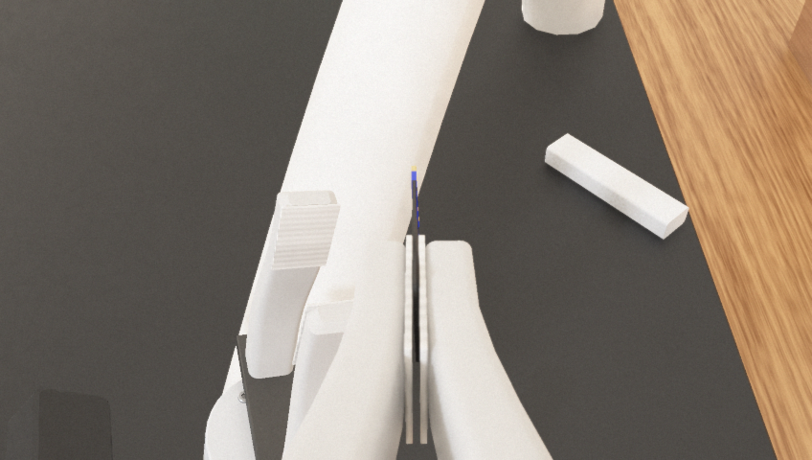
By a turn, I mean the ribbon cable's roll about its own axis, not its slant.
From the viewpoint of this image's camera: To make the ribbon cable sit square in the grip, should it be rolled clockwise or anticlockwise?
Clockwise
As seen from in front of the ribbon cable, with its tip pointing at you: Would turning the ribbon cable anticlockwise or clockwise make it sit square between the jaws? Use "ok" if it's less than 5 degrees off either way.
ok
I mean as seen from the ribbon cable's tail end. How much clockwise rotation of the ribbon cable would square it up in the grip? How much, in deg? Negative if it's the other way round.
2
